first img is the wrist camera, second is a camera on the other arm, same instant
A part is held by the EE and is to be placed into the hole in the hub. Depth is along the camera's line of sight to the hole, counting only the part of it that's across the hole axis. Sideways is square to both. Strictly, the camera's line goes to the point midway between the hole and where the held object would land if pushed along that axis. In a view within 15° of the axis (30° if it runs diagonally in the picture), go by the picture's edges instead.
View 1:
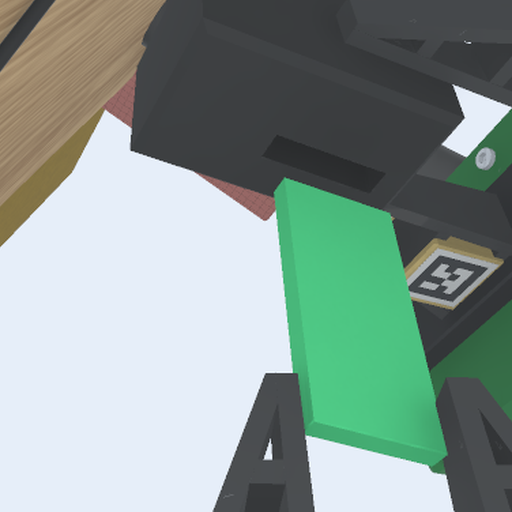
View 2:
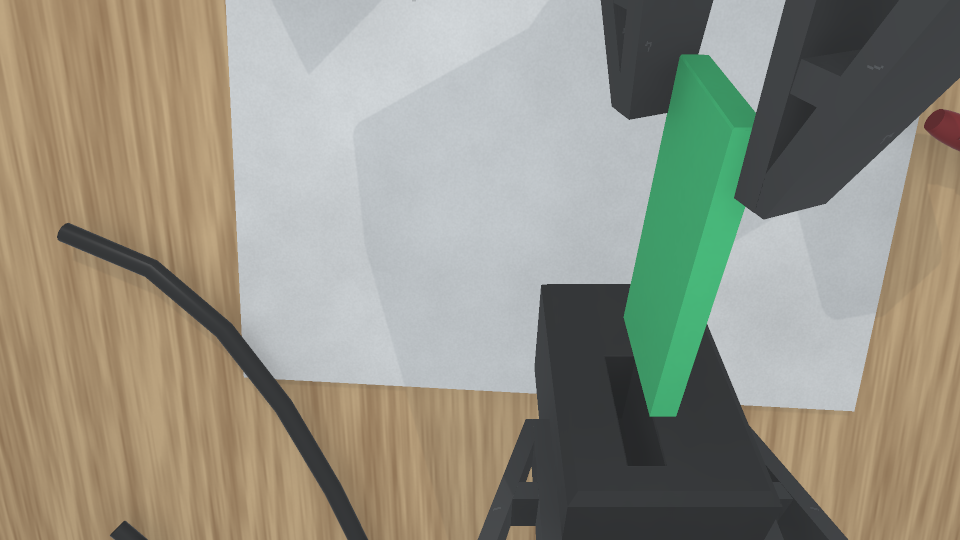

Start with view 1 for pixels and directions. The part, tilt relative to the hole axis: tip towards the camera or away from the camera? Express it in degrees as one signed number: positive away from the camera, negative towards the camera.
1
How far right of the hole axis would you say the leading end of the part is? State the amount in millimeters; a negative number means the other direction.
0.3
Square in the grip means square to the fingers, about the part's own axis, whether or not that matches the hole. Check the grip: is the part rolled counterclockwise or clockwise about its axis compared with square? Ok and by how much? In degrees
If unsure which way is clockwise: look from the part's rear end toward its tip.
Clockwise, 22°
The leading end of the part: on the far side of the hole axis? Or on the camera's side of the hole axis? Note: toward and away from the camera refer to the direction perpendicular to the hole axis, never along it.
Camera's side
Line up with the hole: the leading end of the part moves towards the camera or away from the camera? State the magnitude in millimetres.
Away, 0.7 mm
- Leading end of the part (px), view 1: [332, 201]
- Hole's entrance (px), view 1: [324, 165]
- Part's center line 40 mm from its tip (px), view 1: [375, 442]
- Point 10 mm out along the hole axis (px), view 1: [332, 210]
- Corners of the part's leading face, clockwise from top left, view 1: [284, 176], [389, 212], [377, 225], [273, 191]
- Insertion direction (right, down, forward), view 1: [0.01, -0.67, 0.74]
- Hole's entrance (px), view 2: [632, 405]
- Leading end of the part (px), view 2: [647, 363]
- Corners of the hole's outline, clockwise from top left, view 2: [604, 355], [636, 355], [665, 464], [628, 464]
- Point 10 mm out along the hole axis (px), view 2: [643, 359]
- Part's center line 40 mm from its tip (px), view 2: [719, 90]
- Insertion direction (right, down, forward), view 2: [0.00, 0.78, 0.63]
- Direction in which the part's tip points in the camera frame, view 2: [-0.01, 0.78, 0.63]
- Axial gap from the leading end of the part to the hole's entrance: 8.9 mm
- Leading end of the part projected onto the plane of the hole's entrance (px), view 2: [637, 404]
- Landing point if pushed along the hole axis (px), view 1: [325, 162]
